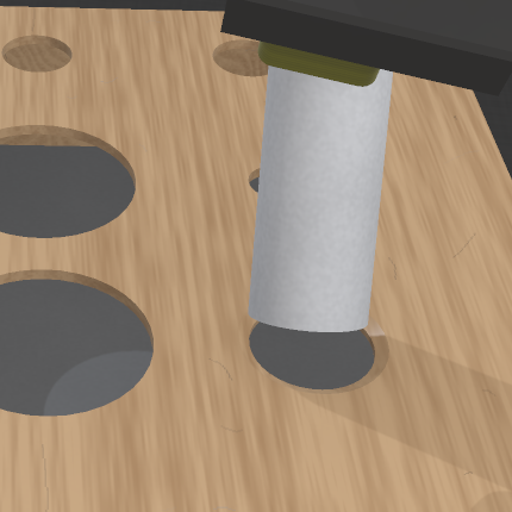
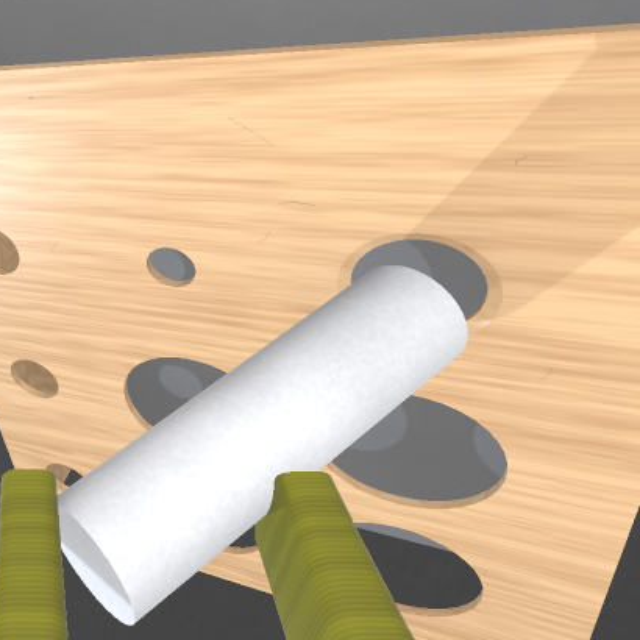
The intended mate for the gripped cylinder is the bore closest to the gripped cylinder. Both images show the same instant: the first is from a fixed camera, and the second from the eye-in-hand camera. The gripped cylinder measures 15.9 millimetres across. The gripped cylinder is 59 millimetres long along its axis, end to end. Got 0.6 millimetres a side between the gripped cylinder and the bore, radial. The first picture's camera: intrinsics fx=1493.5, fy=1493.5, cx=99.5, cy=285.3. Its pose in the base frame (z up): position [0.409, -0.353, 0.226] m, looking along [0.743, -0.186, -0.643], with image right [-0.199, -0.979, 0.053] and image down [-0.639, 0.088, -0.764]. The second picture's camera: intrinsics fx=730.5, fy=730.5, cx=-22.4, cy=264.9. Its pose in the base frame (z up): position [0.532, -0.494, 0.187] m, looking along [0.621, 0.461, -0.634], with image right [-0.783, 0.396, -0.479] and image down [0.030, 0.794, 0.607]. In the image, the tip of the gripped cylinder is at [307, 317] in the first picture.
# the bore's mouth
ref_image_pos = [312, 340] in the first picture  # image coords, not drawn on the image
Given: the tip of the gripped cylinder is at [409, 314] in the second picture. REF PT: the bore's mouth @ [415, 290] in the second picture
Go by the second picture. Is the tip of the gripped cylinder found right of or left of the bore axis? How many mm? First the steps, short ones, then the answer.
Tip at [409, 314], bore at [415, 290]
Gap along the axis ≈ 3.9 mm
Pushed straight in, it lands at [412, 297]
Its miss has a component of 1.8 px left
Scale that way ≈ 8.05 px/mm
Offset = 1.8 / 8.05 = 0.2 mm
So: left, 0.2 mm
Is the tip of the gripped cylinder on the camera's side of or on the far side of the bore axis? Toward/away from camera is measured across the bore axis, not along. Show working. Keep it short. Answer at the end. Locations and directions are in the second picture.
The second picture: tip at [409, 314], bore at [415, 290]
The first picture: tip at [307, 317], bore at [312, 340]
Let g be the gap along the axis, d the offset away from the second picture's camera, and s the offset to the right in the second picture
s ≈ -0.2 mm
In the second picture it looks 3.4 mm out along the axis: 0.64 g + 0.77 d = 3.4
In the first picture it looks 2.9 mm out along the axis: 0.75 g - 0.15 d - 0.64 s = 2.9
Solving: g = 3.9 mm, d = 1.2 mm
So: far side
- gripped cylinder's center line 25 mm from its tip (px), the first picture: [324, 130]
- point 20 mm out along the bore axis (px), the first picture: [335, 223]
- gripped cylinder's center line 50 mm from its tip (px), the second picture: [145, 517]
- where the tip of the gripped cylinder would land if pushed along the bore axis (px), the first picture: [303, 339]
